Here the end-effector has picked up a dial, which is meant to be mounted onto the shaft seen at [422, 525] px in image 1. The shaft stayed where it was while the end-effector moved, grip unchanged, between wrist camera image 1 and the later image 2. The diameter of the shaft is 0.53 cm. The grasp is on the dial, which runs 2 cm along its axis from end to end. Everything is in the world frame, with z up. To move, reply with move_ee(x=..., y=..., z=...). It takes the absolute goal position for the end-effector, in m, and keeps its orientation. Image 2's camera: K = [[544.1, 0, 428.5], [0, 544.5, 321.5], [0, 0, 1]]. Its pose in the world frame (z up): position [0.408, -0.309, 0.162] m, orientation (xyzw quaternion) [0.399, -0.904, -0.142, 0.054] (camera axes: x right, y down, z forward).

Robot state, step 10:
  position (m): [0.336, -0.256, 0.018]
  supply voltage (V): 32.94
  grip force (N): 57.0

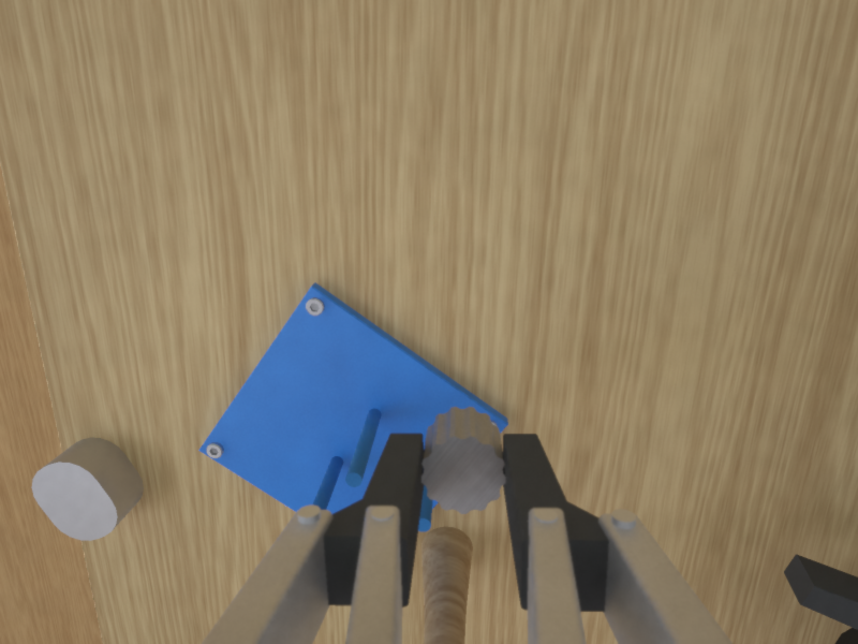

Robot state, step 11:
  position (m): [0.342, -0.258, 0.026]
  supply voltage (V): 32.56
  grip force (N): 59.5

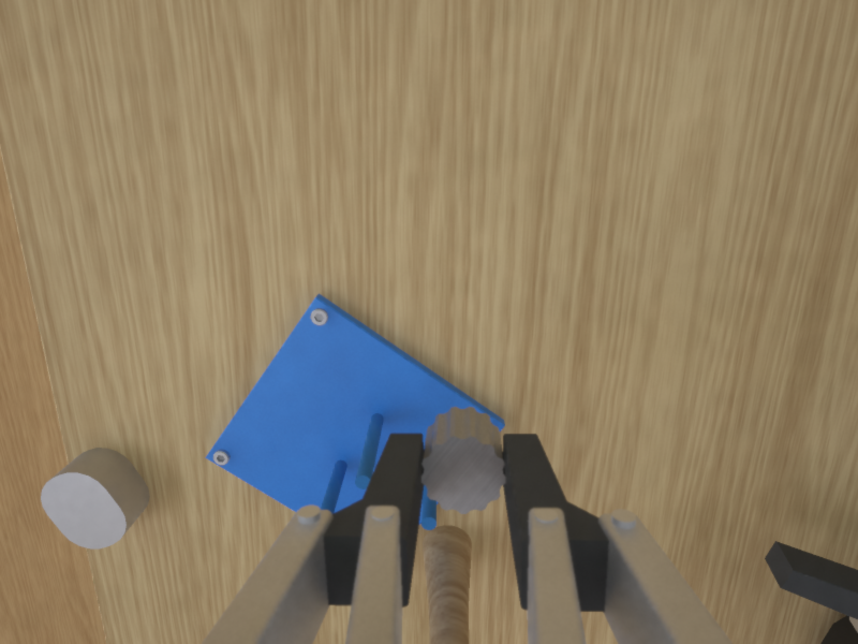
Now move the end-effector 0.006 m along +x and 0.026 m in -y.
move_ee(x=0.348, y=-0.284, z=0.026)
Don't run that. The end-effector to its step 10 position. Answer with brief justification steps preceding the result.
Now at [0.342, -0.258, 0.026]
Move by [-0.006, 0.002, -0.008]
x: 0.342 - 0.006 = 0.336
y: -0.258 + 0.002 = -0.256
z: 0.026 - 0.008 = 0.018
Answer: move_ee(x=0.336, y=-0.256, z=0.018)
